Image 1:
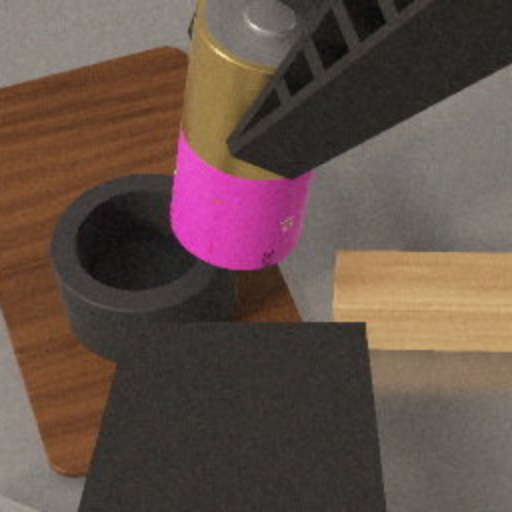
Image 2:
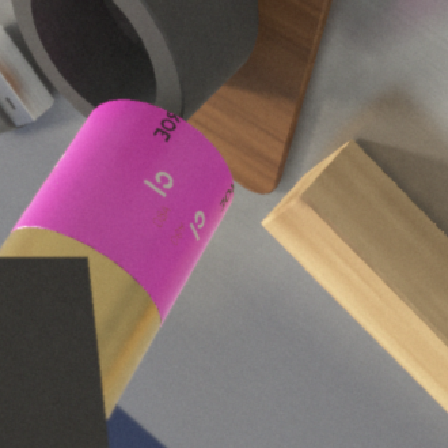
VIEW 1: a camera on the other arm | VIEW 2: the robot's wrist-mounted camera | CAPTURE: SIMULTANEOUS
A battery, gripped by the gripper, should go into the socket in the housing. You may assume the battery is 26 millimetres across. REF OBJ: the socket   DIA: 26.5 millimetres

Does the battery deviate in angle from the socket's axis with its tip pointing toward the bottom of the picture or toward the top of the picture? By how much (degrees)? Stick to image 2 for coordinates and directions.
11 deg up
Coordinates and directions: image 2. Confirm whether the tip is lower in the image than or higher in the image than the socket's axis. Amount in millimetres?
19.6 mm lower
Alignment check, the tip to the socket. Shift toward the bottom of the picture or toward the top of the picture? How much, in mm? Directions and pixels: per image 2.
19.6 mm up
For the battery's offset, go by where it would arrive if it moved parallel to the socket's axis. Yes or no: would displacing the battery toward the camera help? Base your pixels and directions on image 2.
No
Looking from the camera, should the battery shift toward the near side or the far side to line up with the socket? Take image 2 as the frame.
Far side
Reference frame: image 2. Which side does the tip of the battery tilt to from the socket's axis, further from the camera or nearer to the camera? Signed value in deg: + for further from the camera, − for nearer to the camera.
+5
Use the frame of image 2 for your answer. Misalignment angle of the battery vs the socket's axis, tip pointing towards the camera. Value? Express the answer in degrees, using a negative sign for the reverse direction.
-5
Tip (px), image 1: (235, 222)
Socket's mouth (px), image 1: (140, 239)
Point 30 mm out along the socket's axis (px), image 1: (118, 133)
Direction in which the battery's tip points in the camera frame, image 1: [-0.19, 0.55, 0.81]
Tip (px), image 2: (159, 162)
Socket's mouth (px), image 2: (92, 50)
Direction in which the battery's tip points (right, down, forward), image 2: [0.49, -0.82, 0.30]
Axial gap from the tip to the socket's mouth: 5.5 mm
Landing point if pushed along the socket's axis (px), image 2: (181, 140)
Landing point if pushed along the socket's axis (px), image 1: (237, 240)
